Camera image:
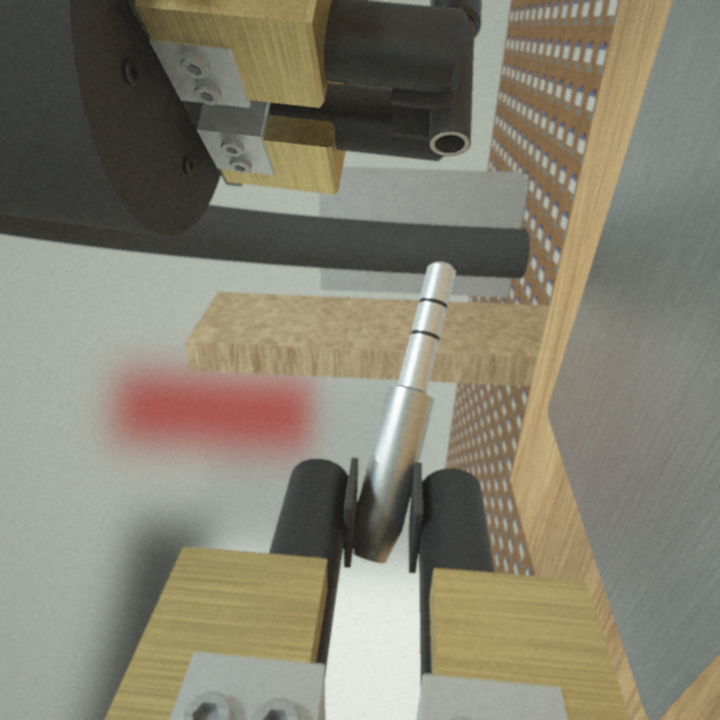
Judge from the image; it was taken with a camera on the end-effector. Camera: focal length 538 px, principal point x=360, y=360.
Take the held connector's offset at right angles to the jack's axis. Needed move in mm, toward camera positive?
4 mm
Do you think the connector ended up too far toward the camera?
No
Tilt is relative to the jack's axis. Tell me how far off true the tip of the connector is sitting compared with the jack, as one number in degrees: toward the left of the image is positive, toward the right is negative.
-11°
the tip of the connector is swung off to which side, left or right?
right
